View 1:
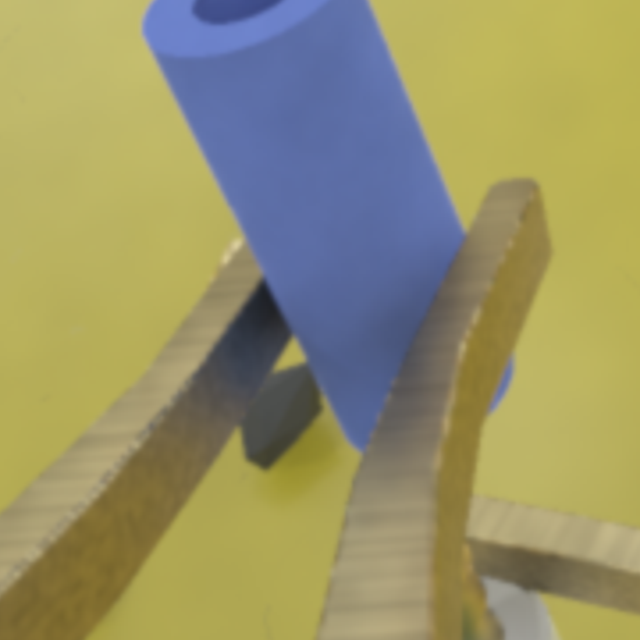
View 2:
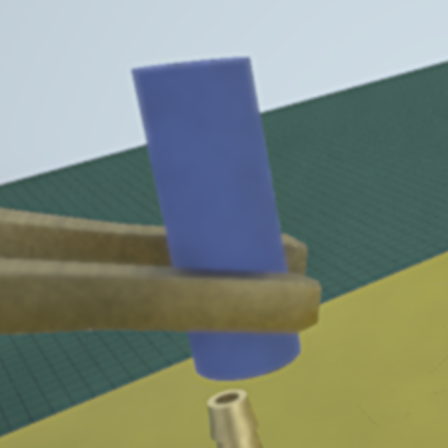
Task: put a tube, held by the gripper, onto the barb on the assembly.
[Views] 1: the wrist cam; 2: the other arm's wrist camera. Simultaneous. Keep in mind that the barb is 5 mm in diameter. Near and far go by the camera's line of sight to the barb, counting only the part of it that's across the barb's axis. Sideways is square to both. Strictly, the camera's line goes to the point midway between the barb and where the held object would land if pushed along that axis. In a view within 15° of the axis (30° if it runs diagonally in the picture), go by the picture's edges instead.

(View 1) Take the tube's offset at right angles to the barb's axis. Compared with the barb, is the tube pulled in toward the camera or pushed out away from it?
Pushed out

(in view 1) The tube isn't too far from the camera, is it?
Yes, it is.

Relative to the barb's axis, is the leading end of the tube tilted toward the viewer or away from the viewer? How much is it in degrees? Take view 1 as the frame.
toward, 3°

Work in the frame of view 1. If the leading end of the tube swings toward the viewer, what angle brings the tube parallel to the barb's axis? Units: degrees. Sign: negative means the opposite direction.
-3
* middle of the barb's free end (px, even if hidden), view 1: (393, 492)
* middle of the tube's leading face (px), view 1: (429, 389)
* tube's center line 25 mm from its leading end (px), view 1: (277, 56)
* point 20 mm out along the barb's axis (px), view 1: (280, 252)
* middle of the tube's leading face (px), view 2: (249, 360)
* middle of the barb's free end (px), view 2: (227, 398)
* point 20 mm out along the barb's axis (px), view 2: (181, 214)
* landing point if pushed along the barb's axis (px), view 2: (259, 402)
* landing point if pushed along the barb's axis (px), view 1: (452, 441)

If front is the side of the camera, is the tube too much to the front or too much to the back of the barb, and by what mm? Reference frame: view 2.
Too much to the front, 3.0 mm.

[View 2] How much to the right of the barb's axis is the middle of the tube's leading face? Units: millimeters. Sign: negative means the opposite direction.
3.0

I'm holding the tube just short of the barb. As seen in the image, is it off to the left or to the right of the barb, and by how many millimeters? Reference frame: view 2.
To the right, 3.0 mm
